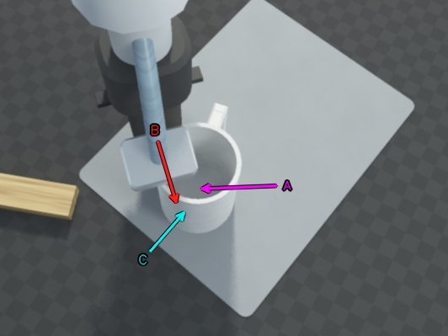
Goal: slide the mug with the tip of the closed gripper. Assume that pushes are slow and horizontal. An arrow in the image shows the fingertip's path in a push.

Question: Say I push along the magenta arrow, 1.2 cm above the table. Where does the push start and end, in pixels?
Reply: From (275, 185) to (202, 188)

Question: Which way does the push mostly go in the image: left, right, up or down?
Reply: left

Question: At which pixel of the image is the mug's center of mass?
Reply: (199, 177)

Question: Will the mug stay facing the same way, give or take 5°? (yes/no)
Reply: yes
